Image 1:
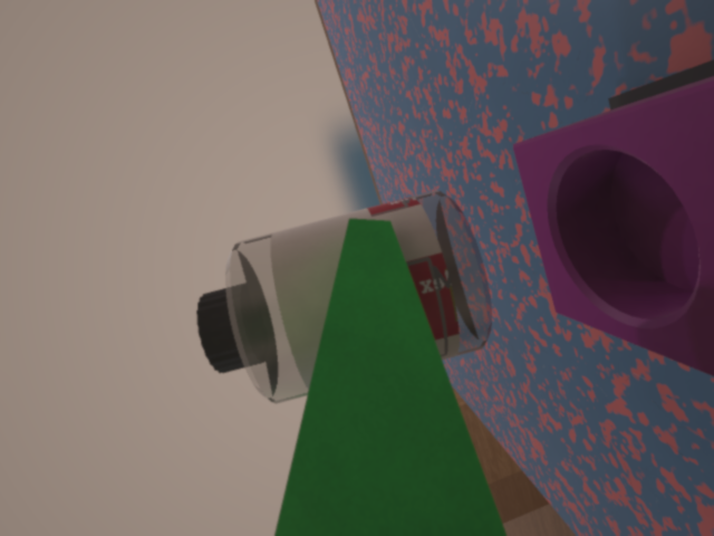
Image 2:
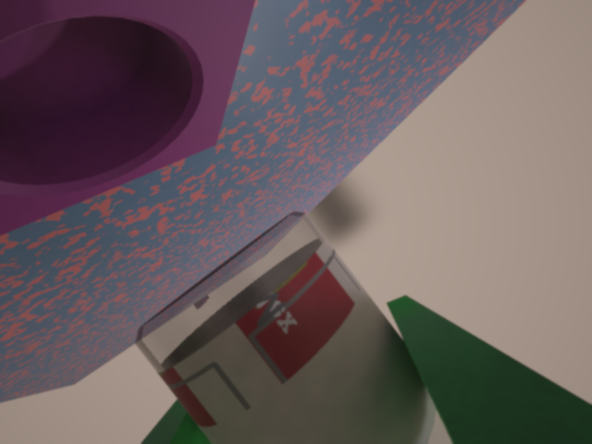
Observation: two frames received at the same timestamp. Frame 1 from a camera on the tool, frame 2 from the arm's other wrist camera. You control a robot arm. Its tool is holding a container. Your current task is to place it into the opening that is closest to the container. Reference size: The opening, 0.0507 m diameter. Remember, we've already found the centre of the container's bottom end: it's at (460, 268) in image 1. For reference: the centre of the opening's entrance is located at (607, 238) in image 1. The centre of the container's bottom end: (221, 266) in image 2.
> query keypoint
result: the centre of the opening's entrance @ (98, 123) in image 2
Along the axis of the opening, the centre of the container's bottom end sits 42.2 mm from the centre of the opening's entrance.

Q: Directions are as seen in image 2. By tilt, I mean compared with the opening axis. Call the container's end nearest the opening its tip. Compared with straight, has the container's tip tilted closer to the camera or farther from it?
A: Closer to the camera.

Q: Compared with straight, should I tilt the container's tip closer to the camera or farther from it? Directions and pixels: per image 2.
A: Farther from the camera.

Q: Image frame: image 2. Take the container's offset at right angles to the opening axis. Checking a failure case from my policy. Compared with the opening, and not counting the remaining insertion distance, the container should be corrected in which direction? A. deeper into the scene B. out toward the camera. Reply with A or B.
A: B

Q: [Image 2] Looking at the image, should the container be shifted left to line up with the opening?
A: Yes

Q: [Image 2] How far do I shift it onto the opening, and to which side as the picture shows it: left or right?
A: 5 mm to the left

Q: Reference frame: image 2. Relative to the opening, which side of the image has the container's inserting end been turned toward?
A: Left

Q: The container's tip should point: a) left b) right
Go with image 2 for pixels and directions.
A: b
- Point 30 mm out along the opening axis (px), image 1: (513, 274)
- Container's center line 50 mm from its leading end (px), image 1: (295, 311)
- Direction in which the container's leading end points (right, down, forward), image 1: [0.97, -0.25, 0.02]
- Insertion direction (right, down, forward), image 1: [0.94, -0.34, 0.07]
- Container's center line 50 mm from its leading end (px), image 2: (348, 431)
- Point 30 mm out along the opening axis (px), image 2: (171, 229)
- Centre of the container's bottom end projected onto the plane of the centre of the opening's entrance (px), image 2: (126, 128)
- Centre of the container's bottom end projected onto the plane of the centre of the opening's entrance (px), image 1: (589, 220)

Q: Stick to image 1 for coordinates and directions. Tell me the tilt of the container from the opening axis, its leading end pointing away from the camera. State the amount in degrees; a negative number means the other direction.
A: -3

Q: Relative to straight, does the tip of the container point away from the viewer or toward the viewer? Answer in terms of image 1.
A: toward
